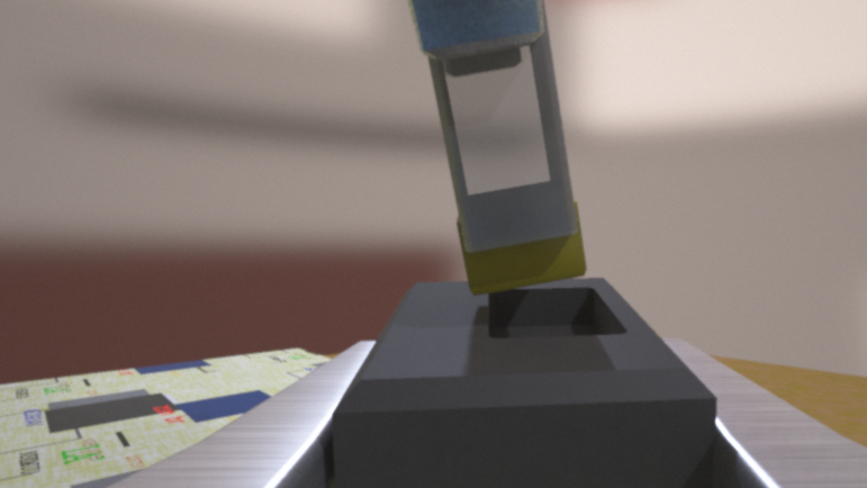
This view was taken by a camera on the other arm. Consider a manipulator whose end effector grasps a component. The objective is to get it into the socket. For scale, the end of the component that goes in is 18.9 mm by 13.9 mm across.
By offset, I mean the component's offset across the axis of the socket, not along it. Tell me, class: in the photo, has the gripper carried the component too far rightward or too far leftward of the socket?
It has carried it too far leftward.
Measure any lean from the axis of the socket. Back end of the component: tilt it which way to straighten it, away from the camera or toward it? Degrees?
Away from the camera, 6°
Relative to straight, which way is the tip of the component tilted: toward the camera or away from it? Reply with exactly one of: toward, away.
away
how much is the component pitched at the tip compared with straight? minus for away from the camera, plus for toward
-6°
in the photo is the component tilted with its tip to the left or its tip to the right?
right
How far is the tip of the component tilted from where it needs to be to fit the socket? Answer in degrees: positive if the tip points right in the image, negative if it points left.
+9°
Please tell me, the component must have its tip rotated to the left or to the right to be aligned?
To the left.
